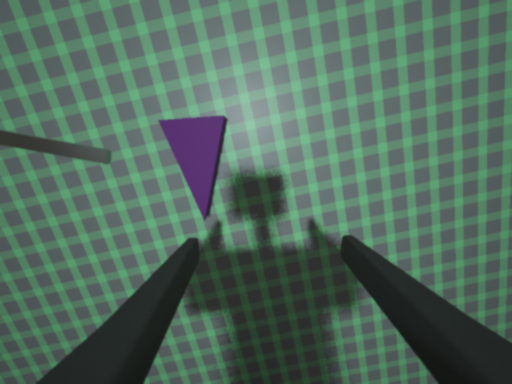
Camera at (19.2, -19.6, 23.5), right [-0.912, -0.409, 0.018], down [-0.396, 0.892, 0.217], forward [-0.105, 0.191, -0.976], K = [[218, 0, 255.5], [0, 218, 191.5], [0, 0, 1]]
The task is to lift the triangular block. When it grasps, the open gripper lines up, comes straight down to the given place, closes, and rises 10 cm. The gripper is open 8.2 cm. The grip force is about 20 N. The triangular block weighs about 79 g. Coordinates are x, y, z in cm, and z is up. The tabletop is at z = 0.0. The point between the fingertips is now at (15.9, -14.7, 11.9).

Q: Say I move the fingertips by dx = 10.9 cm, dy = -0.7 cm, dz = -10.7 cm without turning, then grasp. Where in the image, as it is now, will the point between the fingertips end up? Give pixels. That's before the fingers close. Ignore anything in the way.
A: (165, 150)

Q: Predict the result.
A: A finger hits the triangular block on the way in.
